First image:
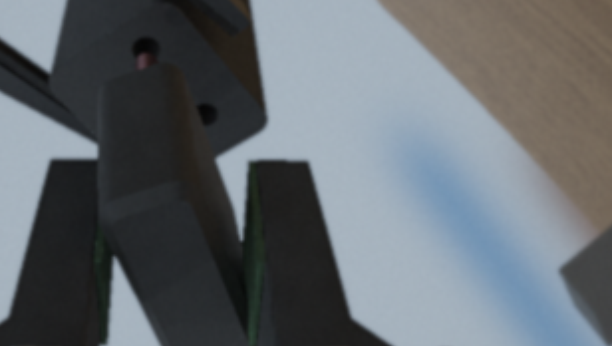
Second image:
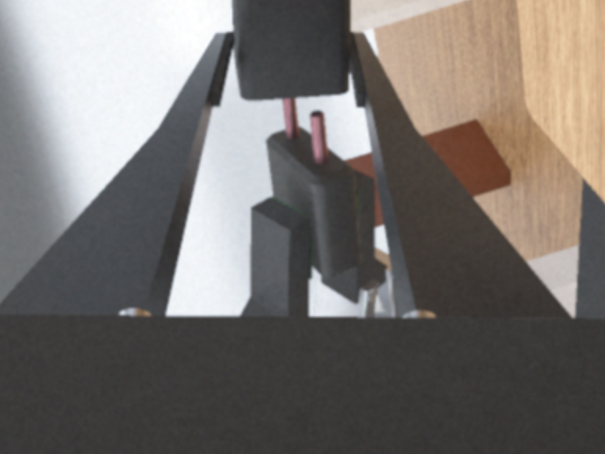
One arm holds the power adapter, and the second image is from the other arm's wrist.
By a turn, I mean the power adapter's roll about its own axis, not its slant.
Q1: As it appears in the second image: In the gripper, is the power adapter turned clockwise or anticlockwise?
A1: clockwise

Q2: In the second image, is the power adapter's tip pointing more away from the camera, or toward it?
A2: toward
